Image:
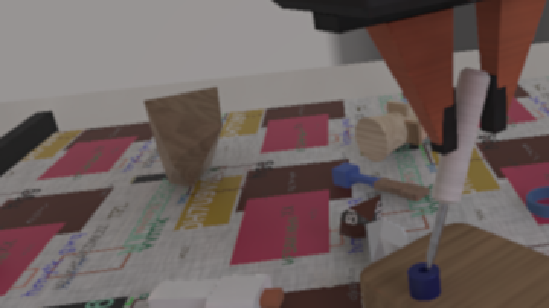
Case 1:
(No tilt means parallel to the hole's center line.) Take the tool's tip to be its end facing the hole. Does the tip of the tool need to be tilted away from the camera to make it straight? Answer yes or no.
yes

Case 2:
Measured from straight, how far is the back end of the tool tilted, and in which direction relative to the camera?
13°, away from the camera

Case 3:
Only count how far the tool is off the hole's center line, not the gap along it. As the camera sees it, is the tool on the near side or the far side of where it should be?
the near side

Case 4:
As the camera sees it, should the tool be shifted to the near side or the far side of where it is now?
the far side

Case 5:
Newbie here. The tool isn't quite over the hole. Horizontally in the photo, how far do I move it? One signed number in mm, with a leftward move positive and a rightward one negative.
+2.1 mm

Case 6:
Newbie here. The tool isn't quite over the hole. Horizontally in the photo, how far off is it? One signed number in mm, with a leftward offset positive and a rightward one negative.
-2.1 mm

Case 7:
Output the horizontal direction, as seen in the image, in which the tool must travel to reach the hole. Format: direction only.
left

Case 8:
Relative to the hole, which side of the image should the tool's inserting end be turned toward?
Right

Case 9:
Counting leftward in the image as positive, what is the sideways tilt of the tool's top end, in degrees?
-17°

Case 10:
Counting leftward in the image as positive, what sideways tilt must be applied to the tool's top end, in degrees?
17°
